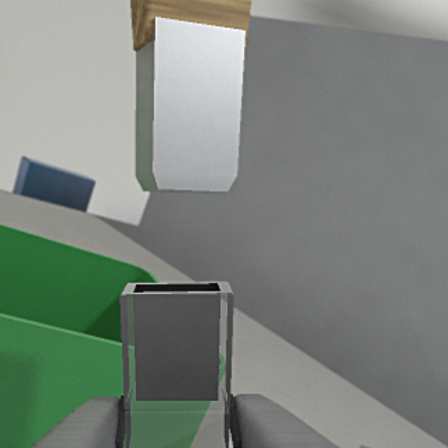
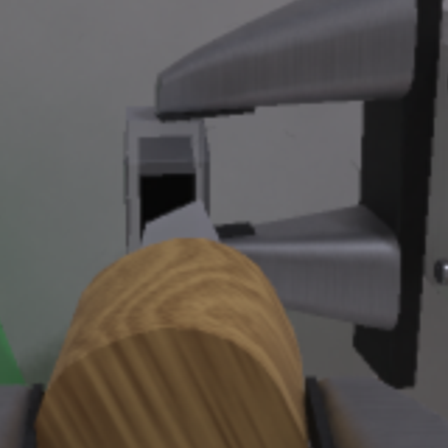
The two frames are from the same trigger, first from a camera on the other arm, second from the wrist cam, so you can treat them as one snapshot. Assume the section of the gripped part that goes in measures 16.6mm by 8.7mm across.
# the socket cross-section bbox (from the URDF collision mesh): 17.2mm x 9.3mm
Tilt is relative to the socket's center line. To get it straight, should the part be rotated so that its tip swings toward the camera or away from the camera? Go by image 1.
Away from the camera
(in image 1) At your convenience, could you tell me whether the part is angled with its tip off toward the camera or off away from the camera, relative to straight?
Toward
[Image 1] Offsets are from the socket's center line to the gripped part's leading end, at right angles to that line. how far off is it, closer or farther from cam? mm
closer, 4.1 mm
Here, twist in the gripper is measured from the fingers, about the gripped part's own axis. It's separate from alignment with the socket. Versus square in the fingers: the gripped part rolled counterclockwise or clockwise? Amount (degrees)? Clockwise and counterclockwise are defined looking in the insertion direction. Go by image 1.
counterclockwise, 25 deg
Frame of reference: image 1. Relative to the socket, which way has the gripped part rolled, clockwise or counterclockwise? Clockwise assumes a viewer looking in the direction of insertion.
counterclockwise
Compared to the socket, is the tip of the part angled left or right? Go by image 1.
Left.
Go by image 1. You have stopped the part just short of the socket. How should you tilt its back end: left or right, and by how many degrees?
Left, 2°
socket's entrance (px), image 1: (176, 287)
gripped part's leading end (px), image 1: (185, 191)
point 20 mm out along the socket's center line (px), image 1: (176, 182)
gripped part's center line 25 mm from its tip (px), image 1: (190, 37)
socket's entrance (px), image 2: (168, 224)
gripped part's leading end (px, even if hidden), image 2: (197, 254)
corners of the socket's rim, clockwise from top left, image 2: (138, 175), (196, 173), (196, 272), (141, 273)
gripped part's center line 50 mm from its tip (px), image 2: (179, 401)
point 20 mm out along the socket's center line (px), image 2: (170, 269)
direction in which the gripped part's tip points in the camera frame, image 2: [0.11, -0.44, 0.89]
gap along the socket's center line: 18.4 mm
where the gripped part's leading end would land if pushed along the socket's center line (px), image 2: (193, 214)
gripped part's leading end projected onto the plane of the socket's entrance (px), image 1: (184, 291)
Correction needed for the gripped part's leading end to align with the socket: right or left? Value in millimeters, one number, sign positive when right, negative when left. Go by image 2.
-4.2
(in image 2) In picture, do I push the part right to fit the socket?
No
